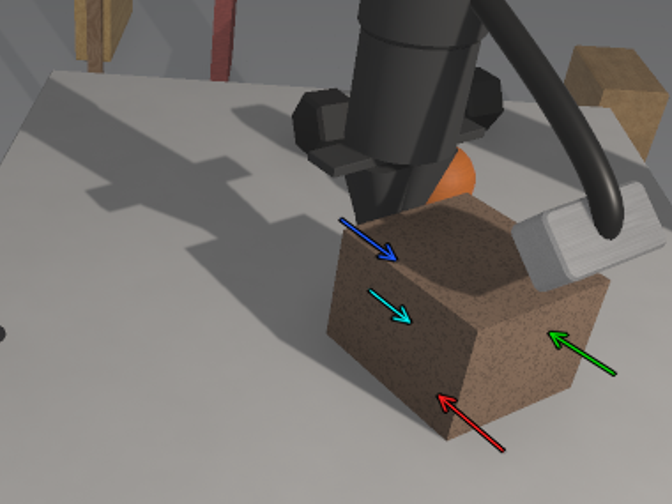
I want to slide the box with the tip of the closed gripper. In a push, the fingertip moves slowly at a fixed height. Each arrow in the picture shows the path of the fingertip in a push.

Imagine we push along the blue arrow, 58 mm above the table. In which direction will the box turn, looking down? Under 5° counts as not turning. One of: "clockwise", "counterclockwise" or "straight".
counterclockwise
